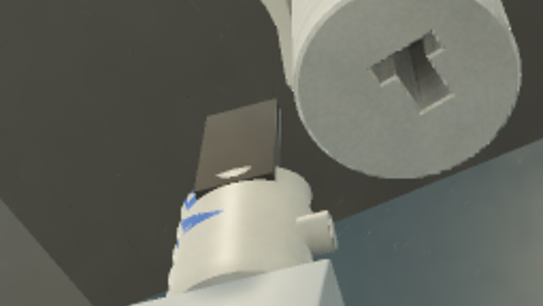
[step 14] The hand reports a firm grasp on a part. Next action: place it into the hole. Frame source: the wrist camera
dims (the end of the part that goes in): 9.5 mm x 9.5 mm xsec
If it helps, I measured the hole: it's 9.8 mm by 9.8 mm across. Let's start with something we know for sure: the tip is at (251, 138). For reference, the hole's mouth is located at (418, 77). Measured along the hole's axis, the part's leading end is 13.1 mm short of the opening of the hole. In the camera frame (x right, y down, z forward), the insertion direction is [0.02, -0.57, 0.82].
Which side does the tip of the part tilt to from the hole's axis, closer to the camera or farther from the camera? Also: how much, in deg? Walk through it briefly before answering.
If it were straight, the part would be seen about 30° from end-on
It's seen about 24° from end-on
Its rear end leans 30 - 24 = 6° closer to the camera, so its tip points farther from the camera
Final answer: Farther, 6°
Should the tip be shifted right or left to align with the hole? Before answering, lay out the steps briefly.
Tip at (251, 138), hole at (418, 77)
Gap along the axis ≈ 13.1 mm
Pushed straight in, it lands at (253, 91)
Its miss has a component of 166.2 px left
Scale that way ≈ 7.15 px/mm
Offset = 166.2 / 7.15 = 23.2 mm
Final answer: Right
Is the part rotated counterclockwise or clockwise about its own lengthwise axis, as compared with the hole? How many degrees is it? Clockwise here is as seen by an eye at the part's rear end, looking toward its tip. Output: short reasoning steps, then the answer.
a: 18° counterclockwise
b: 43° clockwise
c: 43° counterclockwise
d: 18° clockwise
Across its tip, its midline runs from (219, 146) to (284, 129)
Matched to the hole, that would run from (224, 155) to (280, 120)
So it's rolled about 18° clockwise
Final answer: d
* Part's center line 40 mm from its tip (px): (238, 294)
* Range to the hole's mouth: 17.8 cm
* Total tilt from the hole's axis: 6°
